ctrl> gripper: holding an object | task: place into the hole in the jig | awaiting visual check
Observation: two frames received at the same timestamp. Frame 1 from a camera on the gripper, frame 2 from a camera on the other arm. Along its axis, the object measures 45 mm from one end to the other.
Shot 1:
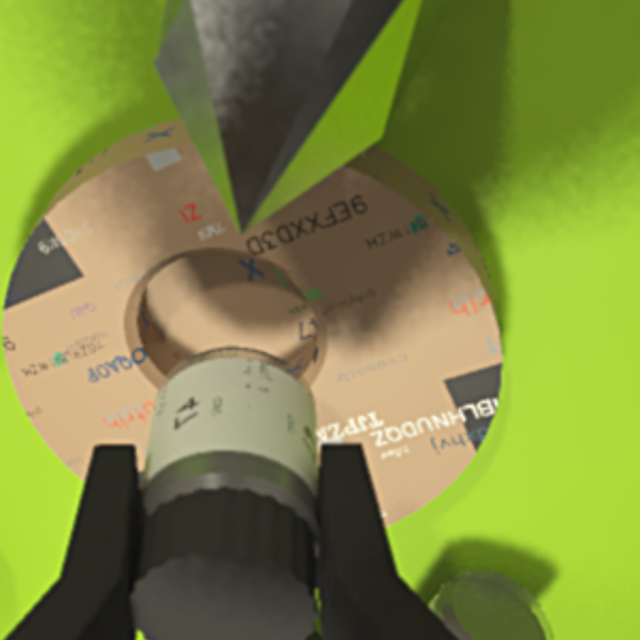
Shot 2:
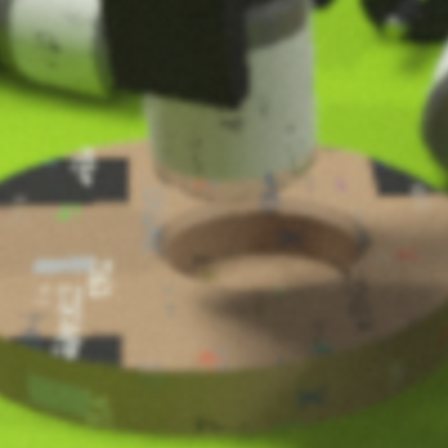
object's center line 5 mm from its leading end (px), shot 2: (232, 140)
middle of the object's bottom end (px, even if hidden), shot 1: (235, 404)

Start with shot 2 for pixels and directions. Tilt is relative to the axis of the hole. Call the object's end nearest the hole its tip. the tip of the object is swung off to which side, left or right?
right

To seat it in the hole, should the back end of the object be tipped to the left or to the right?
right
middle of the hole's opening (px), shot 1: (224, 338)

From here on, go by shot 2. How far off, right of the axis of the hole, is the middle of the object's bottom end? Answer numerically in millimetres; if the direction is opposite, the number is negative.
-5

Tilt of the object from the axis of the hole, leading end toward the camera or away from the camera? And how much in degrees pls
away, 5°

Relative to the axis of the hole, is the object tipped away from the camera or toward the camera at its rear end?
toward
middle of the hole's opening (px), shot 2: (262, 240)
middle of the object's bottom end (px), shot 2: (234, 167)
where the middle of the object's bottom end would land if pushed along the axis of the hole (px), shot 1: (247, 353)
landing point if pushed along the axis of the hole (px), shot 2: (236, 247)
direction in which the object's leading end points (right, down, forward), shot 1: [0.04, -0.69, 0.72]
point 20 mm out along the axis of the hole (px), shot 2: (261, 131)

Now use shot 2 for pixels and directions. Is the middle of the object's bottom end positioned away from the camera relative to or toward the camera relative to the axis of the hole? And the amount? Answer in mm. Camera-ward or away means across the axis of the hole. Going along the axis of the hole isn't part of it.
toward, 2 mm

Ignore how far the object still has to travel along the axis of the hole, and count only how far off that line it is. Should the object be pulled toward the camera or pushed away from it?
pushed
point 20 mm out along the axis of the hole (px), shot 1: (206, 408)
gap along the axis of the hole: 15 mm
